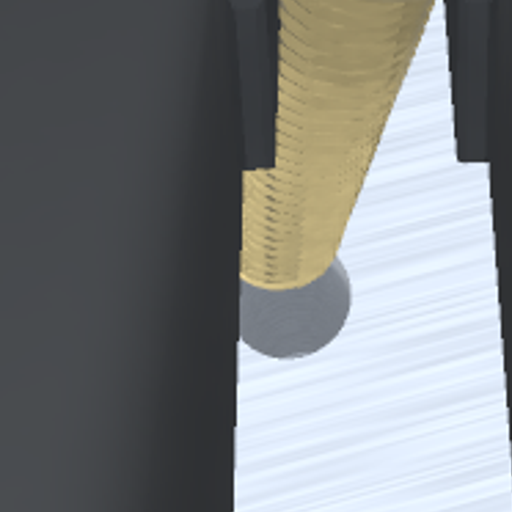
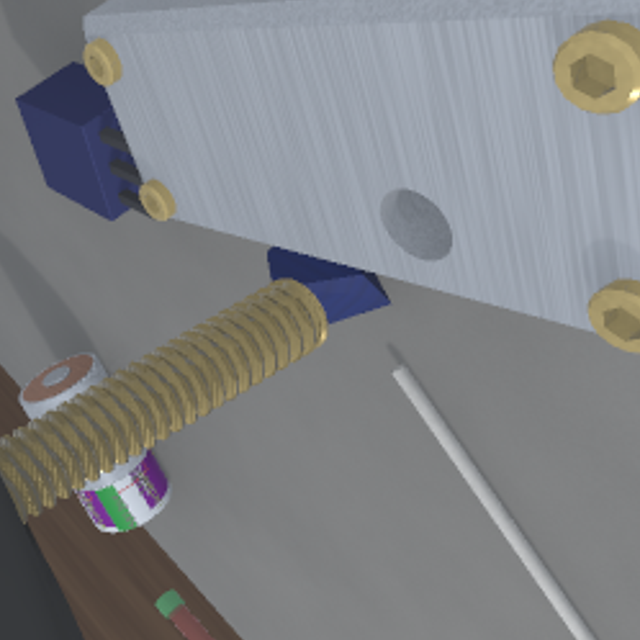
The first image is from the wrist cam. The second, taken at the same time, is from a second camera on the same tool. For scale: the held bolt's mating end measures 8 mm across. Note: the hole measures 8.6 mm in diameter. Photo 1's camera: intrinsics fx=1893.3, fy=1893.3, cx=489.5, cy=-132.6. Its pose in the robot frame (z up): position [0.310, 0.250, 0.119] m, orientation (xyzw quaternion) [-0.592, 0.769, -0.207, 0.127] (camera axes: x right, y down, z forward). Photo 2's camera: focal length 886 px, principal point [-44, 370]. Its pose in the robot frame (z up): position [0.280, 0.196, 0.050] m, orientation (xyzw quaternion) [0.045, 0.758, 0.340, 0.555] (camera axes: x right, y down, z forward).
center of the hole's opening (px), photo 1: [288, 296]
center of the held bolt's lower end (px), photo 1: [277, 229]
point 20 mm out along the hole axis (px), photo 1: [274, 205]
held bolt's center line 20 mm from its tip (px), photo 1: [311, 111]
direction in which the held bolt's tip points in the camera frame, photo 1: [-0.19, 0.47, 0.86]
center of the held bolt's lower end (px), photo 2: [299, 312]
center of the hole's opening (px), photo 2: [415, 225]
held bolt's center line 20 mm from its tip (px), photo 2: [136, 407]
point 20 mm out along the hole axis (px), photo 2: [266, 335]
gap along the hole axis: 15.7 mm
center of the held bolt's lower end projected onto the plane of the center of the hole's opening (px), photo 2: [416, 226]
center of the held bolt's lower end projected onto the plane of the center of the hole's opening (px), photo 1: [288, 298]
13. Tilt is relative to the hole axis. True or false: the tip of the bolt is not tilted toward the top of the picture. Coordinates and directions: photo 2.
True
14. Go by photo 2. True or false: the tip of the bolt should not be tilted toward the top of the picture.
False
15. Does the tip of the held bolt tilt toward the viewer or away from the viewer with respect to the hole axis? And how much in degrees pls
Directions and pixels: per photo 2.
5.9° away
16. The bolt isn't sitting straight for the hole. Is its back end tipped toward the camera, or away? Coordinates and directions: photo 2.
Toward
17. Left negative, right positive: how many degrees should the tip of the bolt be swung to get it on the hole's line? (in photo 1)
7.9°
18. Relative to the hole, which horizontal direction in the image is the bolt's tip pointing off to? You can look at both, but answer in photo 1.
Left
